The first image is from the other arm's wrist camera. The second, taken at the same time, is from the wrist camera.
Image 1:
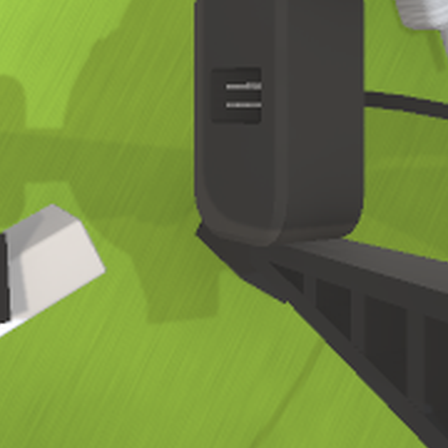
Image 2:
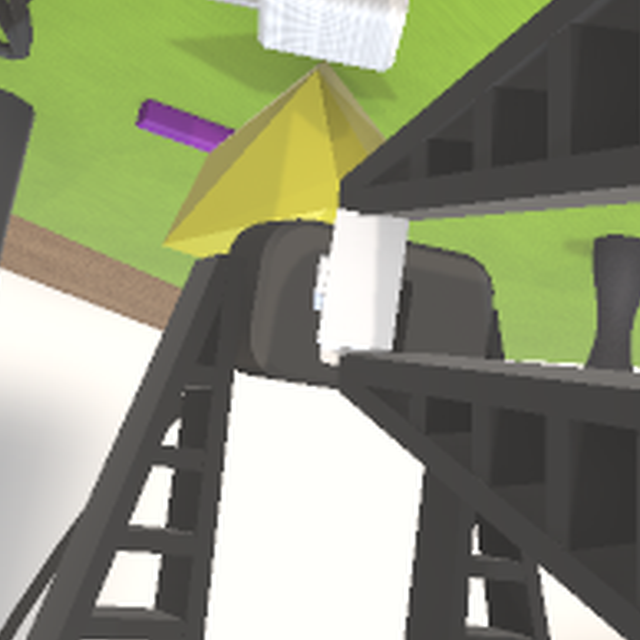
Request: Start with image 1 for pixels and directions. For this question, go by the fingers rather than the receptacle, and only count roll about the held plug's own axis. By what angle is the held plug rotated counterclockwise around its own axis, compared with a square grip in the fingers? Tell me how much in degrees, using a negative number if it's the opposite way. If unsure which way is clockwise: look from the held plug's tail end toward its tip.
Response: -8
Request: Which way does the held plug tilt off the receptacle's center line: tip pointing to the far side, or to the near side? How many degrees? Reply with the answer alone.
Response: 11 degrees to the near side
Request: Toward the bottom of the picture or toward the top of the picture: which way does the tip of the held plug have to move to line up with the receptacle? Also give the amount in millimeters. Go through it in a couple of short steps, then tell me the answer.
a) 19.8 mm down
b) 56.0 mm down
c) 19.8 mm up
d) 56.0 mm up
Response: Tip at [79, 235], receptacle at [234, 95]
Gap along the axis ≈ 26.7 mm
Pushed straight in, it lands at [239, 221]
Its miss has a component of 126.0 px toward the bottom of the picture
Scale that way ≈ 6.35 px/mm
Offset = 126.0 / 6.35 = 19.8 mm
So: c
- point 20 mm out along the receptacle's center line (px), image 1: [118, 95]
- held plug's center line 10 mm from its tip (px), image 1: [14, 273]
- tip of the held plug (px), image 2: [356, 314]
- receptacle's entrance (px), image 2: [384, 321]
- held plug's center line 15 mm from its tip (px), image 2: [361, 293]
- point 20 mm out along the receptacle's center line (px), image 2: [449, 325]
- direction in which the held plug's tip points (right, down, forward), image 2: [-0.03, 0.20, 0.98]
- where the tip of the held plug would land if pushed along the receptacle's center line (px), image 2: [277, 310]
